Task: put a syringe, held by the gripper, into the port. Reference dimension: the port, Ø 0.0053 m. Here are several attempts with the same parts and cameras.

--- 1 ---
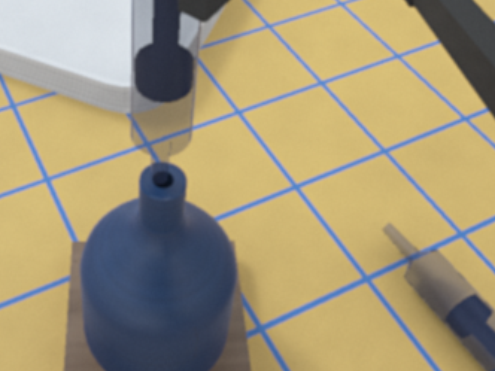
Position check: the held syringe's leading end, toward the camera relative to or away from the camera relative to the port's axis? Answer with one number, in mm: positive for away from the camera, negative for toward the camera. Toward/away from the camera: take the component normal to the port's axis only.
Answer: 0

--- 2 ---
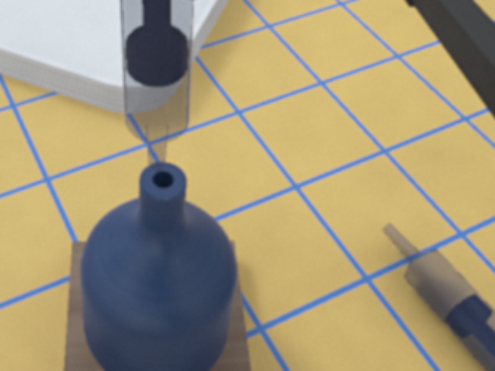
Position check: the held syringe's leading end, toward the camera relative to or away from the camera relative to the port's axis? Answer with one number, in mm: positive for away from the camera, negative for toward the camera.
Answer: -2

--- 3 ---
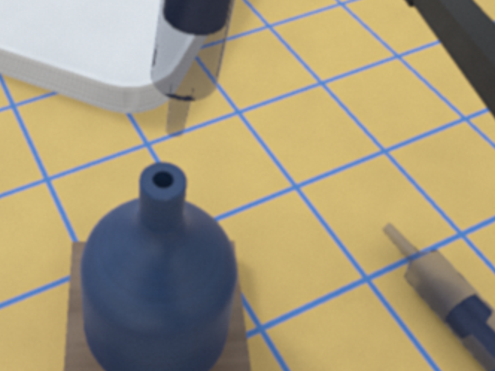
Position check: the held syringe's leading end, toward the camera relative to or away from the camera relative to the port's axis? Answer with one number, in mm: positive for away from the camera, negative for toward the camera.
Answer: -3

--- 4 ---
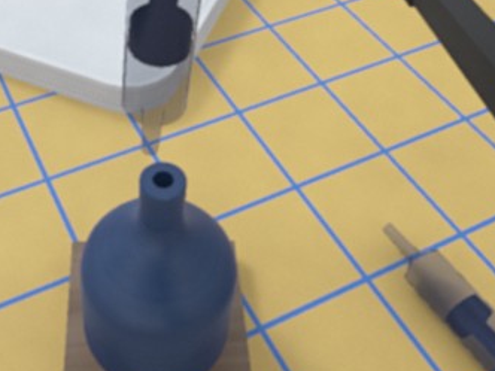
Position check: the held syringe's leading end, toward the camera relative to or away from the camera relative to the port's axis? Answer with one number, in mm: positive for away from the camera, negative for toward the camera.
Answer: -2

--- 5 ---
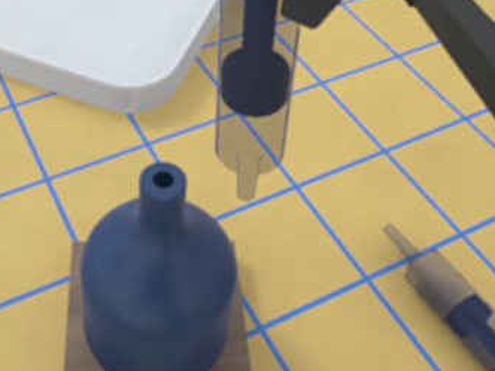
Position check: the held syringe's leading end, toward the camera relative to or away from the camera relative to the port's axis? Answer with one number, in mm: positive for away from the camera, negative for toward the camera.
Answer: -11

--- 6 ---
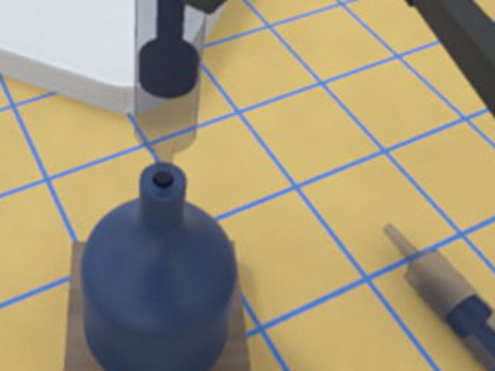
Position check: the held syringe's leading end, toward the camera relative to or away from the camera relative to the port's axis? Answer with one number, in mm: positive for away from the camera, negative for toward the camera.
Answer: -1

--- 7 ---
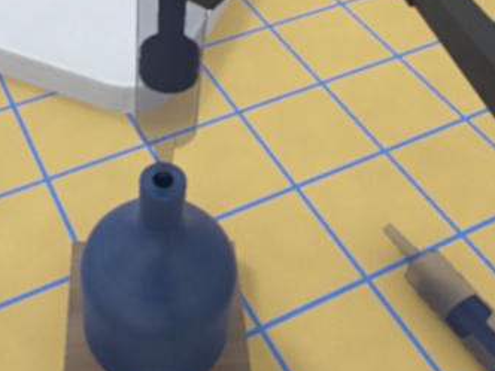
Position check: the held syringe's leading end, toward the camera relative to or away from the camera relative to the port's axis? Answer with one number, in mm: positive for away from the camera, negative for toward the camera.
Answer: 0

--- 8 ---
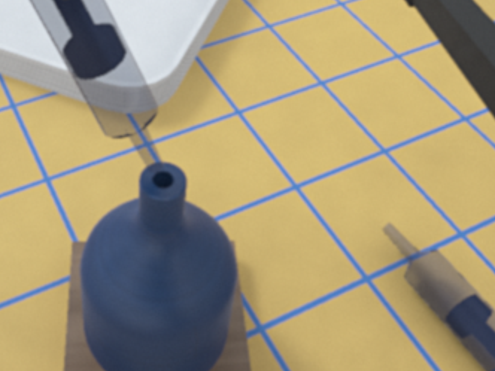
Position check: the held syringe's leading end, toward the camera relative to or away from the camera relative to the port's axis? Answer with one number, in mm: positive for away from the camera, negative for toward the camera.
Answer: 1
